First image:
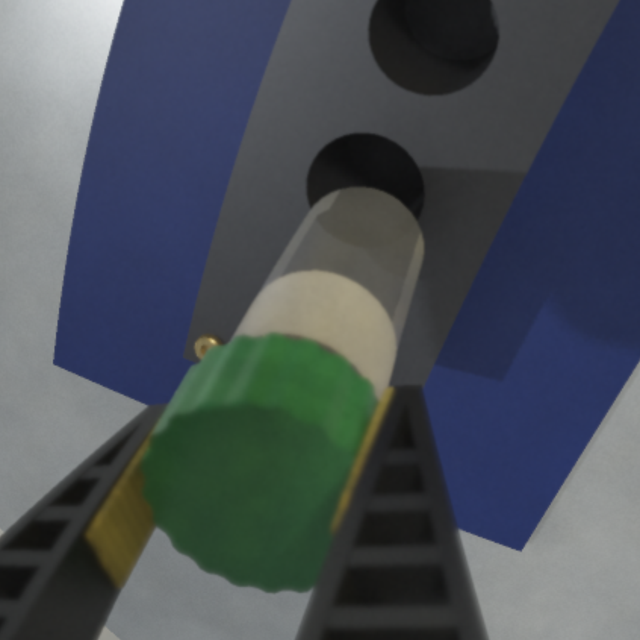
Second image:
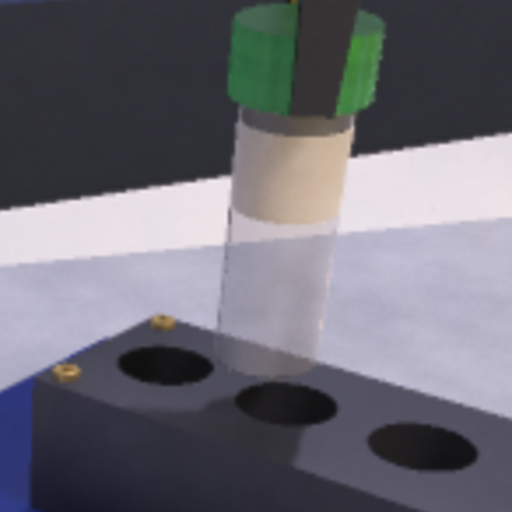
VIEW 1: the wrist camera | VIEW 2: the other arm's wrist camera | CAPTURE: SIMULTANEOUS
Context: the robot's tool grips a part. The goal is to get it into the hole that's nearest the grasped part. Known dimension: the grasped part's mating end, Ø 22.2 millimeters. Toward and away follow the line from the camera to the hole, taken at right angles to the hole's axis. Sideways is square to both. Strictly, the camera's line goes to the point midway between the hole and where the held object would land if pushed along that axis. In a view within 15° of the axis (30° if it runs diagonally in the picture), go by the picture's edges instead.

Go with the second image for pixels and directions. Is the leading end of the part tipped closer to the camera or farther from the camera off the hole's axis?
Farther

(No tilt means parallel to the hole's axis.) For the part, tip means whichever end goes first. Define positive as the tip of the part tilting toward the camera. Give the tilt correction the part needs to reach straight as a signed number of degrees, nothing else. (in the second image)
3

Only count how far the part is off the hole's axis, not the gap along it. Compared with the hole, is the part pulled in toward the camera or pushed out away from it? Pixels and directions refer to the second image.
Pulled in

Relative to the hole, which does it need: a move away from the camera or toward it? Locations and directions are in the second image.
away

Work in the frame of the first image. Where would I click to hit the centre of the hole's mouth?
(364, 191)

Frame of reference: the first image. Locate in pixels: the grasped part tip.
(362, 244)

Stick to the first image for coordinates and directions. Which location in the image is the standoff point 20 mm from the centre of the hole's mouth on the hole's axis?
(335, 234)

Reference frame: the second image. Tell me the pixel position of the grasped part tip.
(264, 358)

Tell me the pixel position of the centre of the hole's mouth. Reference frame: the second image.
(286, 403)

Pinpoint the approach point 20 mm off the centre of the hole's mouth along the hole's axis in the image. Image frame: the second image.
(298, 317)

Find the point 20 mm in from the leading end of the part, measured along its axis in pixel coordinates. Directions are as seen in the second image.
(276, 270)

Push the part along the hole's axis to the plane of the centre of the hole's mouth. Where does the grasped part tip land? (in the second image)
(259, 403)

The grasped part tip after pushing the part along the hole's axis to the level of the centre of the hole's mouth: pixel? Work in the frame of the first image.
(376, 220)

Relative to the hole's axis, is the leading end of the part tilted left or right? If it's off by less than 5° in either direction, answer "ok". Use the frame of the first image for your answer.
ok

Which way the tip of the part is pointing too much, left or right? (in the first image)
It points too much to the left.

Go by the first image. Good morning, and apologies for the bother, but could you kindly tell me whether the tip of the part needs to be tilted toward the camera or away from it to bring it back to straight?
Toward

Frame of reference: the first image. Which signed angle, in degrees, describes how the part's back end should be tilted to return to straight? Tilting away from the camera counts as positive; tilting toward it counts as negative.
+2°

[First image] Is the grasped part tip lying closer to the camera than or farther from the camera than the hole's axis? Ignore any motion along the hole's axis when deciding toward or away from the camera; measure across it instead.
Farther

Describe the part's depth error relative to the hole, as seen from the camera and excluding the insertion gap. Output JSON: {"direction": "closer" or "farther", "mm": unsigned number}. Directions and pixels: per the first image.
{"direction": "farther", "mm": 3.8}
